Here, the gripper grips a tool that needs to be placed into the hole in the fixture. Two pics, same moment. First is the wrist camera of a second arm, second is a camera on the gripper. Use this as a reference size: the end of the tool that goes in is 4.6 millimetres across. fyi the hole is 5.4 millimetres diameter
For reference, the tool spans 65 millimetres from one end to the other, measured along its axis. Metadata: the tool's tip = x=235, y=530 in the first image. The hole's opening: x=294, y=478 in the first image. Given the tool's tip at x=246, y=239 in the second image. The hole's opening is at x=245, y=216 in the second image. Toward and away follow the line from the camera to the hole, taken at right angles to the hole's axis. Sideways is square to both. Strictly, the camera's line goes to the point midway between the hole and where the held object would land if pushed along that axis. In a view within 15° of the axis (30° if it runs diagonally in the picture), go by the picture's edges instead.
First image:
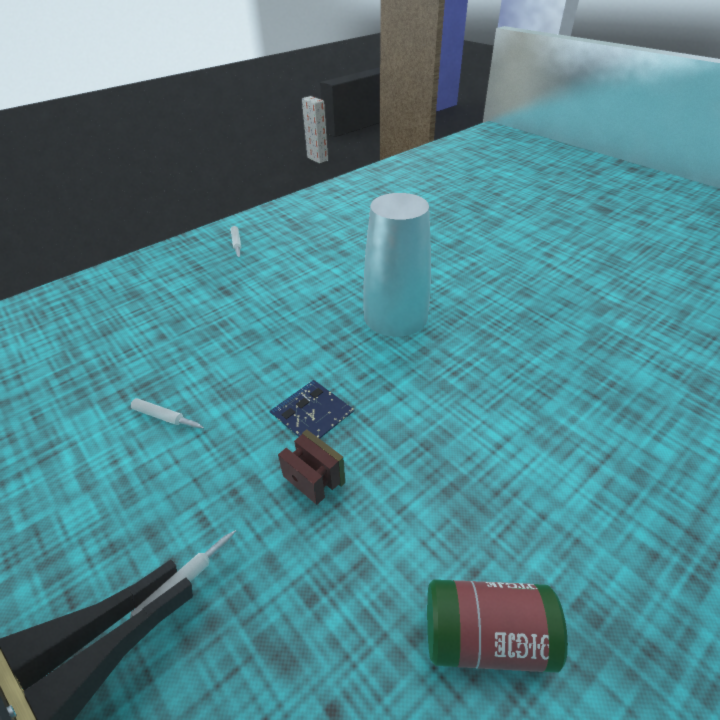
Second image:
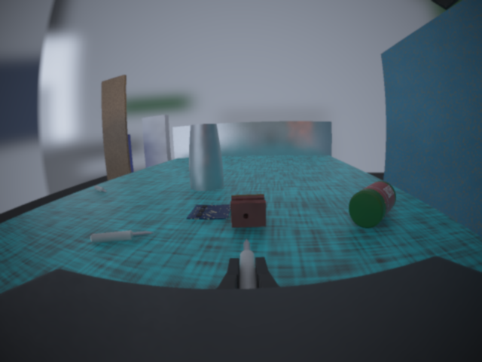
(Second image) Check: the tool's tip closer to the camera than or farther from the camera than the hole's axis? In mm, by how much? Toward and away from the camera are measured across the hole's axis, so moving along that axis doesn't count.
0.0 mm
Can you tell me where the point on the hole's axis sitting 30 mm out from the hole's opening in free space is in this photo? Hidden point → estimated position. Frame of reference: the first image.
x=257, y=511
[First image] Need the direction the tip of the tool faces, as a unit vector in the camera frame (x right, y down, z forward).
[0.67, -0.53, 0.53]
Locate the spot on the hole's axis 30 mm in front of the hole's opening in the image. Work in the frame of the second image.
x=246, y=230
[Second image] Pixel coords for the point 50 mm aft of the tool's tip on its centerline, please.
x=247, y=284
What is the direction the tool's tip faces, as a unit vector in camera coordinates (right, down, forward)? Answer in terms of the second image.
[0.01, -0.22, 0.98]
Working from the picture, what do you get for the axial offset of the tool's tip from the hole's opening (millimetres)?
45.8 mm
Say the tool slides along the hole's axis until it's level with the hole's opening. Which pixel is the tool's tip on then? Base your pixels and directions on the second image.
x=245, y=216
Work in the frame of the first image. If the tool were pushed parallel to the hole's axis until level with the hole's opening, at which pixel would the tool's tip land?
x=294, y=478
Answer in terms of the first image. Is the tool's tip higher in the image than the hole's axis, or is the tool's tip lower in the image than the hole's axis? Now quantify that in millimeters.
Higher, 0.1 mm
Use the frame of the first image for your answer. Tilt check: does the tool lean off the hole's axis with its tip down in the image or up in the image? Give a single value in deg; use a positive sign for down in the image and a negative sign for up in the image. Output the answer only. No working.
0
